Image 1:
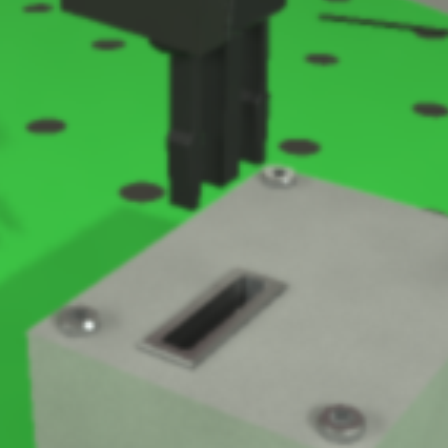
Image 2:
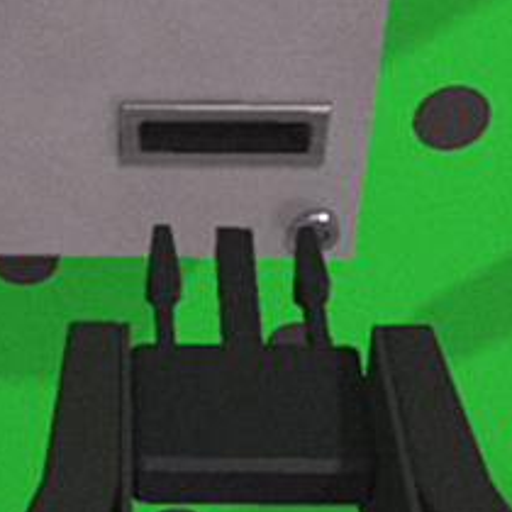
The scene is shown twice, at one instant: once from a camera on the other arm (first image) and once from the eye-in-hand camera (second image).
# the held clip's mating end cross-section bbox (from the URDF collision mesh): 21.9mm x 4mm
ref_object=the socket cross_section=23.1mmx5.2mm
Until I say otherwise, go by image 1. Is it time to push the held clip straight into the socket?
Yes. It's lined up and straight, so slide it straight in.

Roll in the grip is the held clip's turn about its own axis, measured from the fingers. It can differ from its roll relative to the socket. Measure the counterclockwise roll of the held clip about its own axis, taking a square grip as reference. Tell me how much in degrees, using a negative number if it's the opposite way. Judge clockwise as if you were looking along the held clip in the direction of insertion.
0.0
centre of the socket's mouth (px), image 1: [216, 311]
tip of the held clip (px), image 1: [219, 182]
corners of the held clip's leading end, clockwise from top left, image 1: [168, 204], [243, 154], [266, 161], [192, 212]
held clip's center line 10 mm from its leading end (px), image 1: [220, 116]
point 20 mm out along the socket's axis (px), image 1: [219, 191]
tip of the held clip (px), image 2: [233, 237]
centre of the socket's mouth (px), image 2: [225, 137]
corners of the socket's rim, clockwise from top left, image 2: [138, 119], [314, 121], [310, 154], [137, 152]
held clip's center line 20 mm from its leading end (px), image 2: [241, 346]
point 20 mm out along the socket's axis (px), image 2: [232, 230]
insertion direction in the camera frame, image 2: [0.01, -0.70, 0.72]
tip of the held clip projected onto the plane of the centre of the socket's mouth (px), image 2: [225, 137]
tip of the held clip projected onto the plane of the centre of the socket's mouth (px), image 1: [216, 311]

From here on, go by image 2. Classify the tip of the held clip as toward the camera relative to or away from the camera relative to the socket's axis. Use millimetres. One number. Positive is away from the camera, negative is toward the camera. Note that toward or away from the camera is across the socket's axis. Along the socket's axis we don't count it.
0.0
